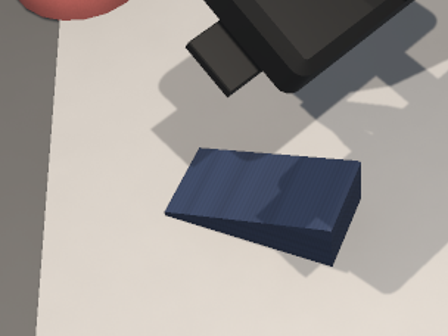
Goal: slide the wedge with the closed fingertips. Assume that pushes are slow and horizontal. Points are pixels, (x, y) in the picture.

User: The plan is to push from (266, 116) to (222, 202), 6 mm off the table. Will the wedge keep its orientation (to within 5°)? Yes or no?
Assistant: No
